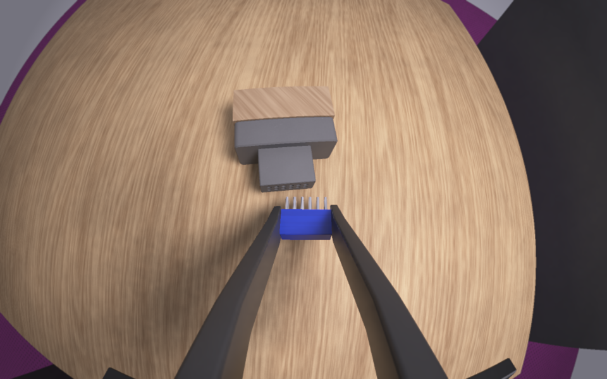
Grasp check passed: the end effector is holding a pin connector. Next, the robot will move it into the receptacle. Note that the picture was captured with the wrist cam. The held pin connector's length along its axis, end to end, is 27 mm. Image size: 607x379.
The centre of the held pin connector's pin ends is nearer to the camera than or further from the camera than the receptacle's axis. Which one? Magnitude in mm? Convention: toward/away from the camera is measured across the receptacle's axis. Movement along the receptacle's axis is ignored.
Hard to tell from this view: probably between 8.0 mm nearer and 2.0 mm further. A closer look or another angle would help.
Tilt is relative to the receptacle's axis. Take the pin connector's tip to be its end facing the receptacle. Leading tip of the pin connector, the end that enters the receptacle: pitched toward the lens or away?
Away
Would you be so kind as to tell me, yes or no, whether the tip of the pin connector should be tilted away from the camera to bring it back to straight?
No
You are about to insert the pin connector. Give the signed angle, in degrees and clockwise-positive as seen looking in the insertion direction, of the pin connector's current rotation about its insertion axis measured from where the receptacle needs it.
-7°
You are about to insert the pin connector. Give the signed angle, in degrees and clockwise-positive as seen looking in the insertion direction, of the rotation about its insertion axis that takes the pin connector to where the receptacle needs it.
+7°
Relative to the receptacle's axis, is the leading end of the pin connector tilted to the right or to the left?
Right
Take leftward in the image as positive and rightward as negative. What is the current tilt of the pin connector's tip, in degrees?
-8°
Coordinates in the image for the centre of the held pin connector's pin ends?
(306, 199)
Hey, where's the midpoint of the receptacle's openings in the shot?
(287, 187)
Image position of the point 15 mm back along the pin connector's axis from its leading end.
(306, 219)
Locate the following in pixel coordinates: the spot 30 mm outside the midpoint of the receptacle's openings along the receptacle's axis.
(292, 229)
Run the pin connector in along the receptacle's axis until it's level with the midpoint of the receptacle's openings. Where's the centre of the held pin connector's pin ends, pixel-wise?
(304, 183)
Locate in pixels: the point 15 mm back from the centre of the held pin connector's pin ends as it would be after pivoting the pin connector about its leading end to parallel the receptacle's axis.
(309, 221)
